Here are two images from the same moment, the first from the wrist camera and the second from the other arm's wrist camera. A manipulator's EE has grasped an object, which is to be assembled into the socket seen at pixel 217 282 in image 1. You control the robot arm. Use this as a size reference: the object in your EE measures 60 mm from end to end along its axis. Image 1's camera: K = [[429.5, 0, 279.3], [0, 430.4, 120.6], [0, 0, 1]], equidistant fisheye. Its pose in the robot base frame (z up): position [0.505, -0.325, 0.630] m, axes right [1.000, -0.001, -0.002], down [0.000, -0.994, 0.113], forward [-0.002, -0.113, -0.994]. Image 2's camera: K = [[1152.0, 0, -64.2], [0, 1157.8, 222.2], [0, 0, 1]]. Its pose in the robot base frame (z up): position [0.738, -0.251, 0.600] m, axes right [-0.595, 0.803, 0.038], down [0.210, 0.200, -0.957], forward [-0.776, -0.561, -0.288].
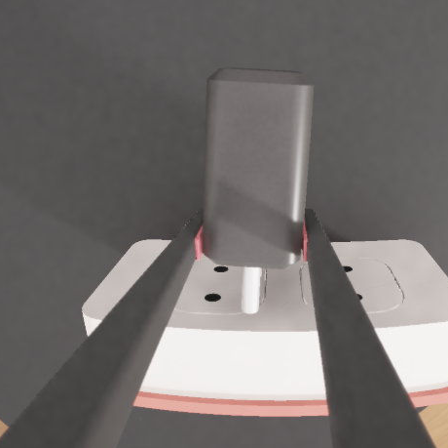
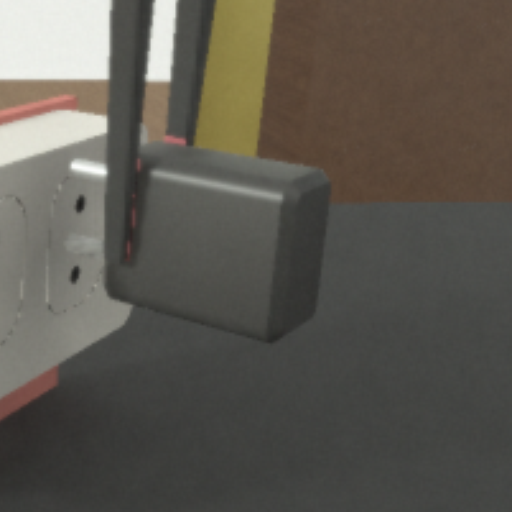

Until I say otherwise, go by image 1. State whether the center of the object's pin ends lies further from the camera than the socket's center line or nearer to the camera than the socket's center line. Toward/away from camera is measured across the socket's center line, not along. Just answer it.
nearer
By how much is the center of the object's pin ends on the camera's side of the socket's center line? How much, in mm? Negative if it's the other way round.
13.8
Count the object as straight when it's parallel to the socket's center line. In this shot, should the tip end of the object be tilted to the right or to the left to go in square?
It should be tilted to the right.
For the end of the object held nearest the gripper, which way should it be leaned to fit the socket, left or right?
left
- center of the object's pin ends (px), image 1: (252, 292)
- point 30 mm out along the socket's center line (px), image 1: (212, 189)
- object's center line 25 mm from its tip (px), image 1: (256, 208)
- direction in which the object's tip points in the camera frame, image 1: [-0.06, 0.99, 0.13]
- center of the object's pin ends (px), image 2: (71, 204)
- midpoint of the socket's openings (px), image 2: (77, 239)
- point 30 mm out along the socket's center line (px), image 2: (185, 265)
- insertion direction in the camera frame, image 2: [-0.80, -0.20, 0.56]
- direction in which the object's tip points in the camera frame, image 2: [-0.77, -0.20, 0.61]
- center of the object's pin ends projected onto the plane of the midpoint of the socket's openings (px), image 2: (57, 201)
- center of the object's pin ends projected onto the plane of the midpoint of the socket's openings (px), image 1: (252, 303)
